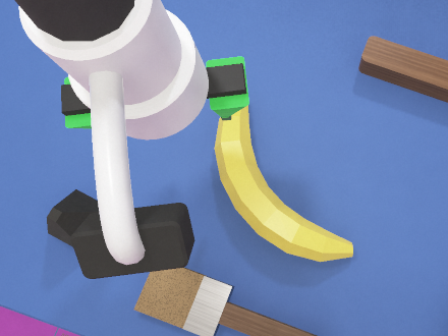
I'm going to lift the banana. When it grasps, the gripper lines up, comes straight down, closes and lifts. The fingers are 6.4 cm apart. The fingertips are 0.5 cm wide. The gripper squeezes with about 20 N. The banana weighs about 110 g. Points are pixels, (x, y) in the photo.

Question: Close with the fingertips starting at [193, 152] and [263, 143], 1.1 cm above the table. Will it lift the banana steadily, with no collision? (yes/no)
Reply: yes
